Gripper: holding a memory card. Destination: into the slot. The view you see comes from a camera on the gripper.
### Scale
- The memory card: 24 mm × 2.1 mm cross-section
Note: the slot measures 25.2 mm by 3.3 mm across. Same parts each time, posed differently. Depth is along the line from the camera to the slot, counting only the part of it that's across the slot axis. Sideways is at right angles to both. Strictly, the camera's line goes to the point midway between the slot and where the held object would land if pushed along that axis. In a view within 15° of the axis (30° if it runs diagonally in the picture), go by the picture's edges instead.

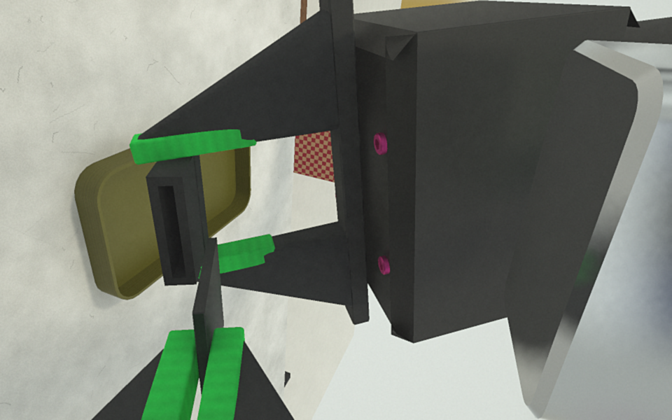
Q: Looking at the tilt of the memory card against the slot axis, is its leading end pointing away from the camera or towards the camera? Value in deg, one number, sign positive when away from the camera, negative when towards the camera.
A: +7.6
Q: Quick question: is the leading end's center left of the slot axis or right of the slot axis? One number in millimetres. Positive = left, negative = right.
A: -13.0
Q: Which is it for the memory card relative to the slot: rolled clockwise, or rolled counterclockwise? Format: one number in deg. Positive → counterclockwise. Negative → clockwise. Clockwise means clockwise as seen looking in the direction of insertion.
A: 0.0
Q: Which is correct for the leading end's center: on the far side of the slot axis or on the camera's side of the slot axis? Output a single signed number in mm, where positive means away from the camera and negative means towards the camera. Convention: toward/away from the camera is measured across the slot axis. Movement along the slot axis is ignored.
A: +7.9
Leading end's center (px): (216, 281)
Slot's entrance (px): (172, 234)
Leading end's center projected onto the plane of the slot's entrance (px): (217, 274)

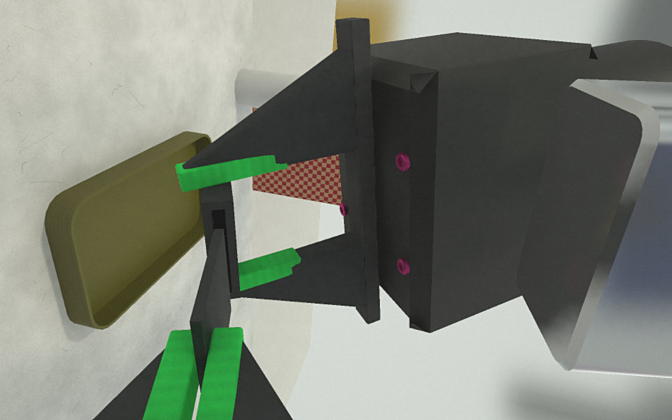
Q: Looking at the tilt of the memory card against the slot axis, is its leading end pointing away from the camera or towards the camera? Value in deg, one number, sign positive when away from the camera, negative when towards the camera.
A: -2.1
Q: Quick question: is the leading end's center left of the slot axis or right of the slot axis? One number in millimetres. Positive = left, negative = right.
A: -0.1
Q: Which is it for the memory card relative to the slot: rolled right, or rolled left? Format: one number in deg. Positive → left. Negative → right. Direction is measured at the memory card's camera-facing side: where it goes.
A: +0.3
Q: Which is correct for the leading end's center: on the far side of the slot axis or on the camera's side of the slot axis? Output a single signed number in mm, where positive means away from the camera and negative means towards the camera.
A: +0.1
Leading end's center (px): (223, 271)
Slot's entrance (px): (222, 253)
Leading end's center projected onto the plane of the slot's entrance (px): (222, 253)

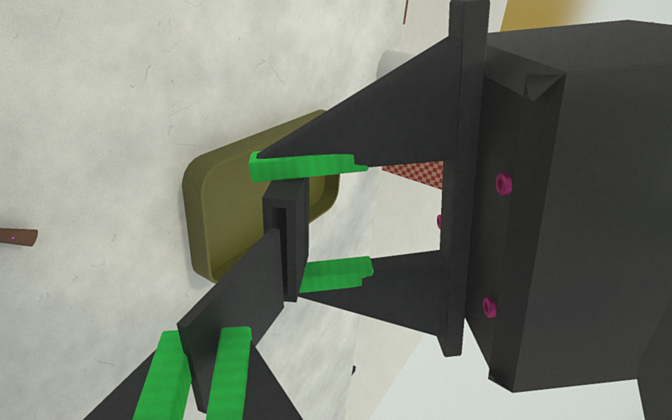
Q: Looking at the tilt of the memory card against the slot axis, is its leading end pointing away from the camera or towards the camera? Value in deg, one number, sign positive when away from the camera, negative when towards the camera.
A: -9.4
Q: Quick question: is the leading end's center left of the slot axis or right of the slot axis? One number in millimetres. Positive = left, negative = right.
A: -0.9
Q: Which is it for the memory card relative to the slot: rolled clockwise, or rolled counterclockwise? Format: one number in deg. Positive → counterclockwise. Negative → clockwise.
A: 0.0
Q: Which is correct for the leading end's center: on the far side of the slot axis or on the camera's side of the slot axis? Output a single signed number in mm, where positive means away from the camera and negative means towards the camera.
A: +2.2
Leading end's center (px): (278, 269)
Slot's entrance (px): (280, 253)
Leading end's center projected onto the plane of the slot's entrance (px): (281, 261)

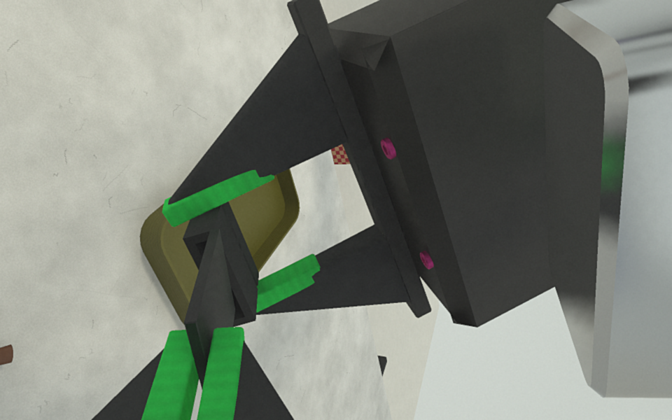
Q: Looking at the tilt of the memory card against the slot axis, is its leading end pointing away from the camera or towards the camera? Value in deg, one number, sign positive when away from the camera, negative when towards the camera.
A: 0.0
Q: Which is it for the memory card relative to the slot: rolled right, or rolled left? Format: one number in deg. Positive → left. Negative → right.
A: -11.9
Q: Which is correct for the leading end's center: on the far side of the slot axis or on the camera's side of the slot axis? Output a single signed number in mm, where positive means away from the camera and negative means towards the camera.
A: -5.0
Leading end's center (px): (223, 271)
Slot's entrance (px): (221, 282)
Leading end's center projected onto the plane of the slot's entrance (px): (224, 266)

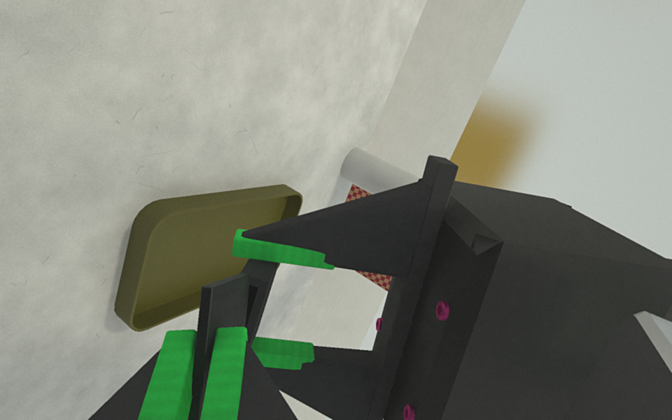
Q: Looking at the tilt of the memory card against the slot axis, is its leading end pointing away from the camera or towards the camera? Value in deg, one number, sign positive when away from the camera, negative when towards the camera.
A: +19.5
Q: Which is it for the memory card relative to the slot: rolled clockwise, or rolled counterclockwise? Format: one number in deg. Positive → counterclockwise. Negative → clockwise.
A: +14.0
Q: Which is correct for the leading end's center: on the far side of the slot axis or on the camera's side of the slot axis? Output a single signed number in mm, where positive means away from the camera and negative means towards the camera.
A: -5.6
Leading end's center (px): (241, 320)
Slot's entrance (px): (240, 325)
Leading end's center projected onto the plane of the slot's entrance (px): (247, 308)

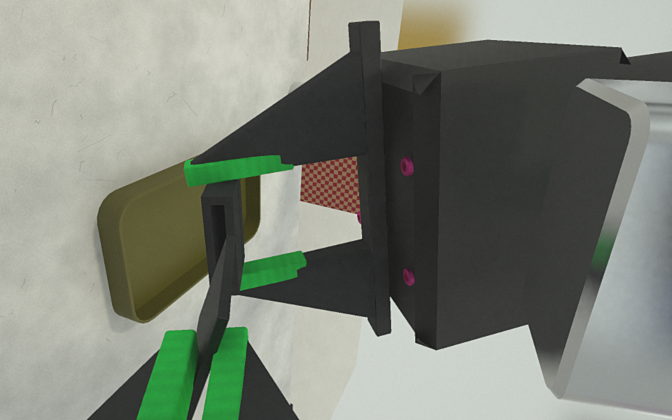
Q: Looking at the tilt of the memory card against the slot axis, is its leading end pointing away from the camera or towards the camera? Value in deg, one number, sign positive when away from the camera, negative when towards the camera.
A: +1.1
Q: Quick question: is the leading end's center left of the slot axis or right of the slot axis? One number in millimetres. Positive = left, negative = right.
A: -0.8
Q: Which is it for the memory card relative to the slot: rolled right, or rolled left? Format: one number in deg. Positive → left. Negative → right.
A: -20.5
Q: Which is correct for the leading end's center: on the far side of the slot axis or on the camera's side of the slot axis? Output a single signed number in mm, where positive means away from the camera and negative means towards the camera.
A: +2.3
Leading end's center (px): (216, 277)
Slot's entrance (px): (221, 249)
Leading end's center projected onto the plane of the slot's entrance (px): (222, 256)

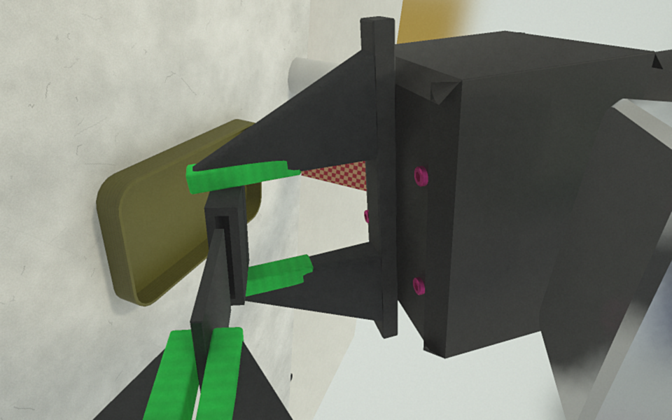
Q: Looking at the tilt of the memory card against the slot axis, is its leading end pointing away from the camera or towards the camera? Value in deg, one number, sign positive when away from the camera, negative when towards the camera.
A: 0.0
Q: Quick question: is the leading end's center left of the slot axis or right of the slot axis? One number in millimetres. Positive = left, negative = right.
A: 0.0
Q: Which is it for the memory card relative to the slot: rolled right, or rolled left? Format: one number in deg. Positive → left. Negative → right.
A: 0.0
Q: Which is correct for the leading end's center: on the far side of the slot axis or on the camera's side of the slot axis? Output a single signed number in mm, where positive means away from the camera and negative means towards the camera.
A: 0.0
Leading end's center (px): (223, 271)
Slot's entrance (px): (225, 259)
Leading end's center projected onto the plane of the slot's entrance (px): (225, 259)

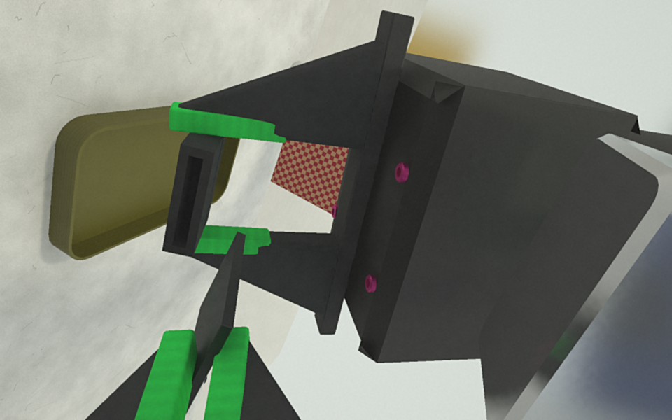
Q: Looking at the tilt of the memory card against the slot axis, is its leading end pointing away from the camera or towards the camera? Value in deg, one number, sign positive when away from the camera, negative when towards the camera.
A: -0.3
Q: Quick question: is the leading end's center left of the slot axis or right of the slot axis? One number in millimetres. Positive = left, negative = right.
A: -13.5
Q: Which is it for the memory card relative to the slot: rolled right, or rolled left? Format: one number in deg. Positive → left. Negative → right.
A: -10.5
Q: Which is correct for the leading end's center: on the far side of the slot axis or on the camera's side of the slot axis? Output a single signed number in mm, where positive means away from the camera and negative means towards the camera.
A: +9.9
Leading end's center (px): (222, 271)
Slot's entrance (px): (187, 204)
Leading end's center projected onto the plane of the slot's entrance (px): (227, 253)
